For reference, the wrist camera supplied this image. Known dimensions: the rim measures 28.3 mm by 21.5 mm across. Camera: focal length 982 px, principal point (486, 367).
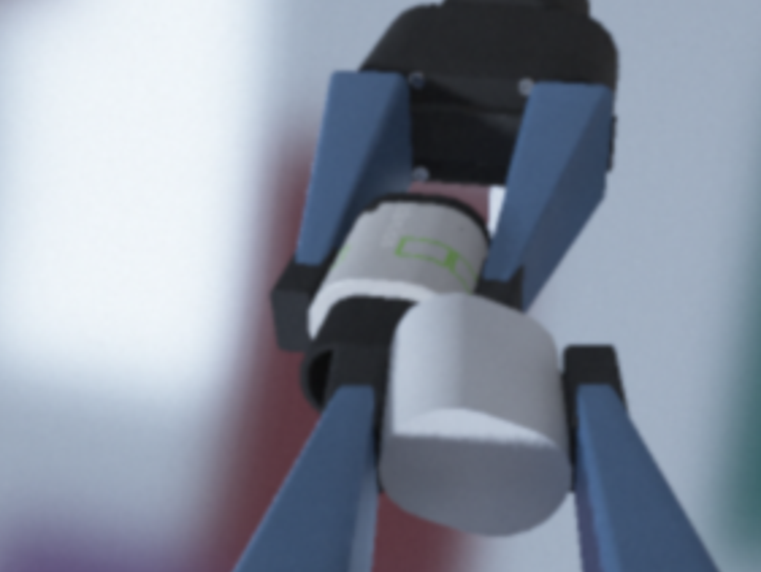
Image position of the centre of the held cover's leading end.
(475, 355)
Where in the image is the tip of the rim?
(365, 387)
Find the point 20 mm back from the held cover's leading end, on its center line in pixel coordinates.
(475, 421)
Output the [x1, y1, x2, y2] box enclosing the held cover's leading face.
[393, 292, 557, 411]
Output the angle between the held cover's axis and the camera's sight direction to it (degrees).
35.9
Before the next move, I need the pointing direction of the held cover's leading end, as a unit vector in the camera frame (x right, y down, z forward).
[-0.01, -0.60, 0.80]
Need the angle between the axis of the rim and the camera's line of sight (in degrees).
41.1
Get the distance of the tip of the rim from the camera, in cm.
20.5 cm
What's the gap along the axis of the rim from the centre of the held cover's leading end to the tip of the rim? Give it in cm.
0.27 cm
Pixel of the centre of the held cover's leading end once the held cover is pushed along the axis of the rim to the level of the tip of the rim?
(477, 346)
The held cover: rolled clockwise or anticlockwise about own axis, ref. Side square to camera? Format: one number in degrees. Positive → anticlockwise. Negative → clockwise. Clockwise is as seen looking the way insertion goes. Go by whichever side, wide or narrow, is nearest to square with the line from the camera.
-24.7
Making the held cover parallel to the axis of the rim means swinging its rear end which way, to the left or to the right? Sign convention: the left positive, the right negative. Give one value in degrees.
+9.0
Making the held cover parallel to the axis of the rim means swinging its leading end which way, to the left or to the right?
right
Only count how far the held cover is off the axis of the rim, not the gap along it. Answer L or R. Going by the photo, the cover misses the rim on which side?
R
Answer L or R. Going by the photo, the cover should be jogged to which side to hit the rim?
L
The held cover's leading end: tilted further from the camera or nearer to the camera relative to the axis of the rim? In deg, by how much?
3.1 deg further
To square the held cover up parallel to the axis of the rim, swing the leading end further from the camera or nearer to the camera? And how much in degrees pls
3.1 deg nearer
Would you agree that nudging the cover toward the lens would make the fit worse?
Yes
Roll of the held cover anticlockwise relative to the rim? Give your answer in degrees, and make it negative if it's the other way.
-24.7
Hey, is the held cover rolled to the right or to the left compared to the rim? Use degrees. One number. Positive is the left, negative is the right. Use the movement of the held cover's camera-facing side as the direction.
-24.7
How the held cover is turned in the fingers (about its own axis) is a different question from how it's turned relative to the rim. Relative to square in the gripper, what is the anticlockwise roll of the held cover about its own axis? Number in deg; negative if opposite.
-24.7
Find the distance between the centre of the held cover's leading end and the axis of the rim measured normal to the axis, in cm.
2.69
